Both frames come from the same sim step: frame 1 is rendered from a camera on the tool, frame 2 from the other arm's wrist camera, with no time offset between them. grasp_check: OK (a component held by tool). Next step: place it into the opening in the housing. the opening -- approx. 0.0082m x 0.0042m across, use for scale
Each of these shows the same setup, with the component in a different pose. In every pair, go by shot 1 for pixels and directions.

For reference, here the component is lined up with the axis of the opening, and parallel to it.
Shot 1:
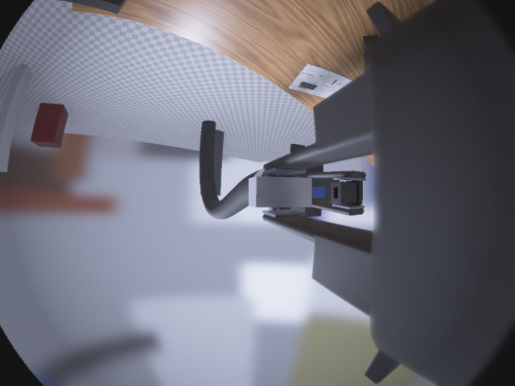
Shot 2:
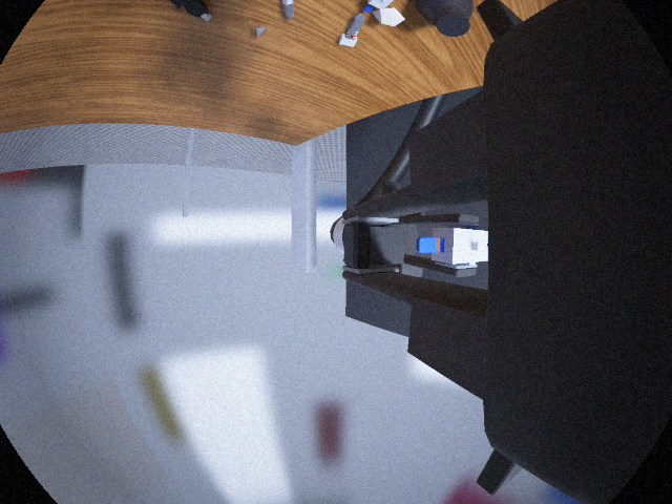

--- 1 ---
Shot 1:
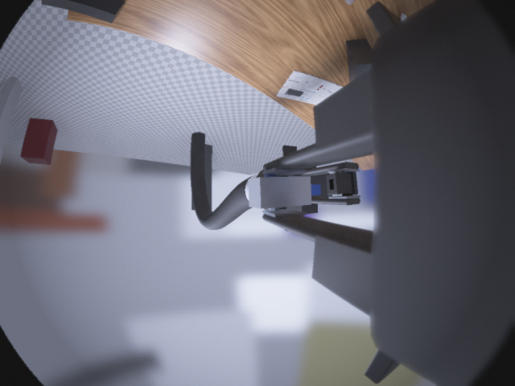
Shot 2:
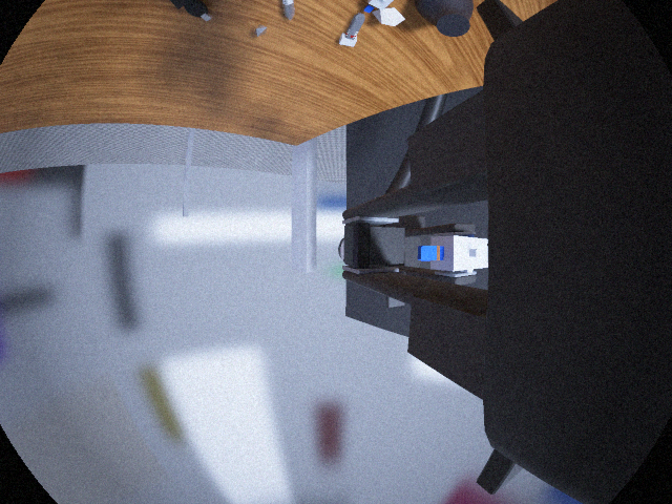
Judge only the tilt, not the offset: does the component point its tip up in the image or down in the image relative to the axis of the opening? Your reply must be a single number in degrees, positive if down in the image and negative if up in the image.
-1.1

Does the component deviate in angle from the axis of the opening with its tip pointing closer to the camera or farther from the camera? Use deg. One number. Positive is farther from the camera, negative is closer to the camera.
5.2

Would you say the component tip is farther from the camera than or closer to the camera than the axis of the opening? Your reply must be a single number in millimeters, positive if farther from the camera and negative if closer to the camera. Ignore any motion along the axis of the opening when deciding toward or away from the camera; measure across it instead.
0.4
